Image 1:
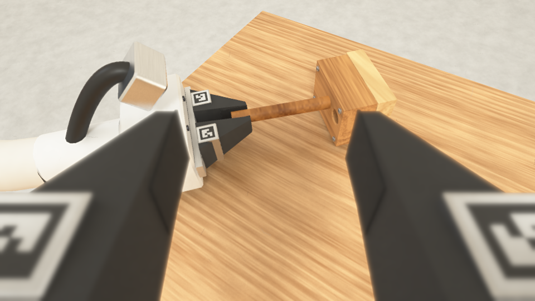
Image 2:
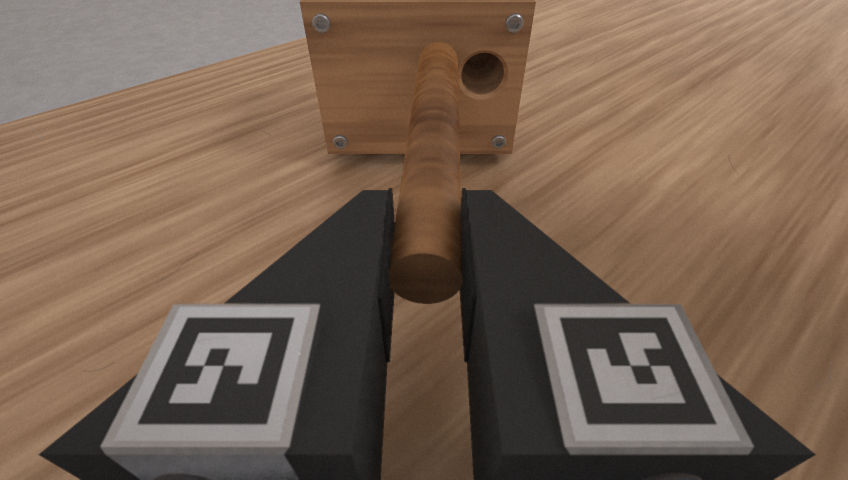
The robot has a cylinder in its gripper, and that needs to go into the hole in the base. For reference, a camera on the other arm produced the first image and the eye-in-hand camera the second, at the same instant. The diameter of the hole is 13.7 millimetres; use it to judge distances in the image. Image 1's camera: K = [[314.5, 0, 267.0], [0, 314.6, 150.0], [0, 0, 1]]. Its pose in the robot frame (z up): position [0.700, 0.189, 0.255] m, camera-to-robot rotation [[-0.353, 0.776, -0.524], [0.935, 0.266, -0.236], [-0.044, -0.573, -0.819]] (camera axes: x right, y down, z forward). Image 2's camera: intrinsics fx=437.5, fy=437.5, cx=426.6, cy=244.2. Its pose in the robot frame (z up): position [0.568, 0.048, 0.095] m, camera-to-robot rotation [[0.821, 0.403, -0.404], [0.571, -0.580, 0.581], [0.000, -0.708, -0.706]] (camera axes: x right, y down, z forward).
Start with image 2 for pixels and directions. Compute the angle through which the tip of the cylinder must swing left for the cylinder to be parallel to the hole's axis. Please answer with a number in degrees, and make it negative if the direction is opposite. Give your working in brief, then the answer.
Tip at (438, 62)
50 mm back along its center line: (433, 147)
If it were straight, that would be at (442, 151)
The difference has a component of 8.4 px left
At about 4.36 px/mm, that's 8.4 / 4.36 = 1.9 mm
Its rear end leans asin(1.9 / 50) = 2° that way, so its tip points right
So: 2
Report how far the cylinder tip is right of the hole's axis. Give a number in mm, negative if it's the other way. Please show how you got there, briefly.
Tip at (438, 62), hole at (482, 75)
Gap along the axis ≈ 1.2 mm
Pushed straight in, it lands at (438, 60)
Its miss has a component of 42.2 px left
Scale that way ≈ 3.19 px/mm
Offset = 42.2 / 3.19 = 13.2 mm
So: -13.2
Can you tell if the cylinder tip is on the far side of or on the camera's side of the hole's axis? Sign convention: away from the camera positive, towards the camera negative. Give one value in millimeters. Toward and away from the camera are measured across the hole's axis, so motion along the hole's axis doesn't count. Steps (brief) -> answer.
Image 2: tip at (438, 62), hole at (482, 75)
Image 1: tip at (328, 102), hole at (334, 116)
Let g be the gap along the axis, d the offset away from image 2's camera, and s the offset to the right in image 2
s ≈ -13.2 mm
In image 2 it looks -7.4 mm out along the axis: 0.42 g + 0.9 d + 0.1 s = -7.4
In image 1 it looks 2.8 mm out along the axis: 0.94 g + 0.22 d - 0.24 s = 2.8
Solving: g = 1.3 mm, d = -7.4 mm
So: -7.4
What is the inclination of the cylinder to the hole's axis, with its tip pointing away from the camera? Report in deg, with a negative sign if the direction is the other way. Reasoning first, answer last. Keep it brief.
Tip at (438, 62)
50 mm back along its center line: (433, 147)
If it were straight, that would be at (442, 151)
The difference has a component of 5.4 px towards the camera
At about 3.77 px/mm, that's 5.4 / 3.77 = 1.4 mm
Its rear end leans asin(1.4 / 50) = 2° that way, so its tip points away from the camera
So: 2
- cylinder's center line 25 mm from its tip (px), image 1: (302, 106)
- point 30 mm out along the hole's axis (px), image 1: (303, 123)
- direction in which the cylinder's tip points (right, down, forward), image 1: [0.98, -0.18, 0.10]
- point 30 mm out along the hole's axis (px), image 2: (492, 123)
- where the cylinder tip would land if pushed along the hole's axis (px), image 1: (329, 101)
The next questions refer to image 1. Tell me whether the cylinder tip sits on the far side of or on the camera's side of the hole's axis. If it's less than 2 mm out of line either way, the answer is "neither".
far side
